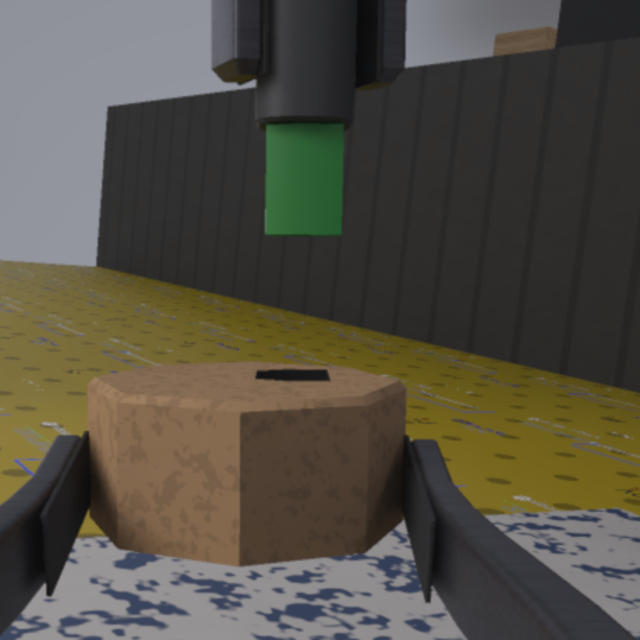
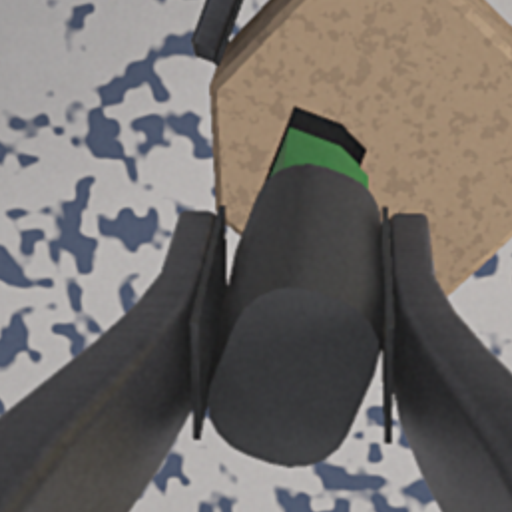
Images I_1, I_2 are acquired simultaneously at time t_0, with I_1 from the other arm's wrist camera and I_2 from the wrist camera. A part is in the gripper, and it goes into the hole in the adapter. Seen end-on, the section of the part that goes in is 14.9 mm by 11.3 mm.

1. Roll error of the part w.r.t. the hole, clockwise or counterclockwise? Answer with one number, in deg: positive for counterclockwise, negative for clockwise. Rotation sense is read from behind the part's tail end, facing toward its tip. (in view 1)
0
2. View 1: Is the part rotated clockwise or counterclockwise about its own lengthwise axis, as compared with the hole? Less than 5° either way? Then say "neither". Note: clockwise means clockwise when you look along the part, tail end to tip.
neither
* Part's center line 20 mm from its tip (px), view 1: (304, 103)
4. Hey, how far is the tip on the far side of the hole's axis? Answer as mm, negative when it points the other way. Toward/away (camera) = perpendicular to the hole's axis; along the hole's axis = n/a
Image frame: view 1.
-3.9
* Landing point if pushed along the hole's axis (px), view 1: (300, 378)
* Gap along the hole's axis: 22.1 mm
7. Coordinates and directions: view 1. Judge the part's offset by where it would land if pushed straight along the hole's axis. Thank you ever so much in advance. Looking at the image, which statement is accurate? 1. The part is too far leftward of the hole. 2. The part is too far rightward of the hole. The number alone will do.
2
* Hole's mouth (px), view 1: (292, 374)
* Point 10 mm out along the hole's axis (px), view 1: (293, 312)
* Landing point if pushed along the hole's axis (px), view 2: (315, 141)
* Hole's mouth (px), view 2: (313, 169)
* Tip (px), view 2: (310, 195)
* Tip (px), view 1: (302, 236)
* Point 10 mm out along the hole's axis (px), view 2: (311, 193)
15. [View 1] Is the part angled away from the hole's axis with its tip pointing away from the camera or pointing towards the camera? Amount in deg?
0°
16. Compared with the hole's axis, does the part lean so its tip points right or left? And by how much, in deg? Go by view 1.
0°
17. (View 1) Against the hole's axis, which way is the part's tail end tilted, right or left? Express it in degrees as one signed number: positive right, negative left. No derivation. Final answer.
0
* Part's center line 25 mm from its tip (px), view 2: (303, 272)
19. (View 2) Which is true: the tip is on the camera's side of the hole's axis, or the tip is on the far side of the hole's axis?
Camera's side
